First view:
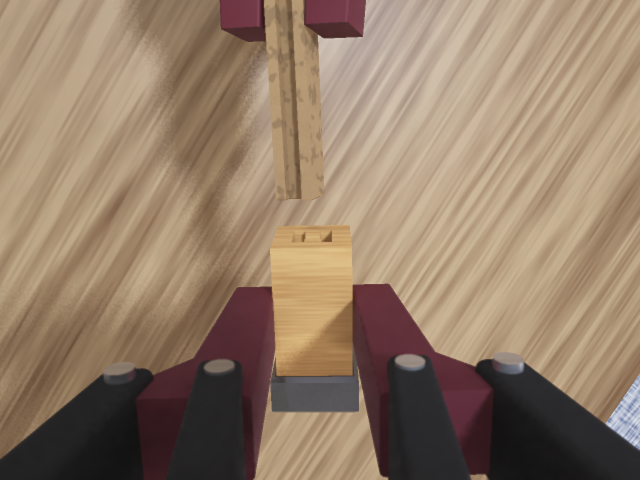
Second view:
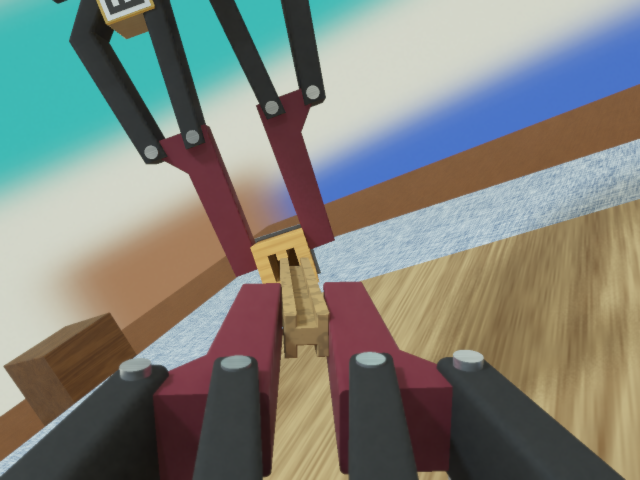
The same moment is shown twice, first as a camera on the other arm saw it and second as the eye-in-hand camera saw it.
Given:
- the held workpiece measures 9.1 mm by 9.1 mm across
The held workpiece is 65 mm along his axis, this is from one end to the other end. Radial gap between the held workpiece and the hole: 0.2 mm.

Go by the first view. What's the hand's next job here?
Swing the held workpiece's back end 6° toward the camera, pivoting on its tip. Twist it 17° counterclockwise, as seen from its back end. Shift the held workpiece 2.6 mm right and 2.3 mm toward the camera. Then push it straight in.
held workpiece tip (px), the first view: [300, 197]
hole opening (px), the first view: [312, 236]
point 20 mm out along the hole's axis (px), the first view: [310, 153]
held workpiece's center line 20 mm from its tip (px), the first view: [296, 112]
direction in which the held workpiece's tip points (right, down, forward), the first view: [0.04, 0.98, 0.21]
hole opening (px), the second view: [285, 264]
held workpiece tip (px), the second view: [294, 271]
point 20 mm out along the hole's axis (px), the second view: [283, 271]
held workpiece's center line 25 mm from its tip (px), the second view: [297, 289]
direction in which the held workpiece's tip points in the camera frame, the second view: [-0.09, -0.14, 0.99]
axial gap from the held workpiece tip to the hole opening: 9.1 mm
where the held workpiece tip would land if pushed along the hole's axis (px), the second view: [294, 268]
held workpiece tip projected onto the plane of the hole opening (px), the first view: [301, 233]
